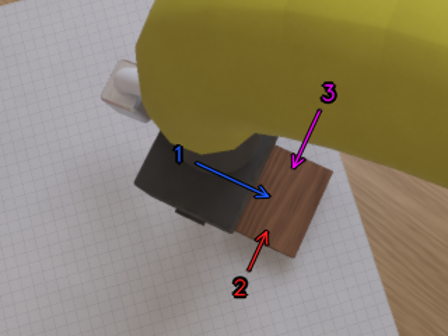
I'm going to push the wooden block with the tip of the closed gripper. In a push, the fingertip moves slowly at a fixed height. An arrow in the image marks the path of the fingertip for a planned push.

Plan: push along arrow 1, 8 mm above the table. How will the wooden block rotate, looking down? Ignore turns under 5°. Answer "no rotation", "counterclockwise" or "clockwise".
no rotation
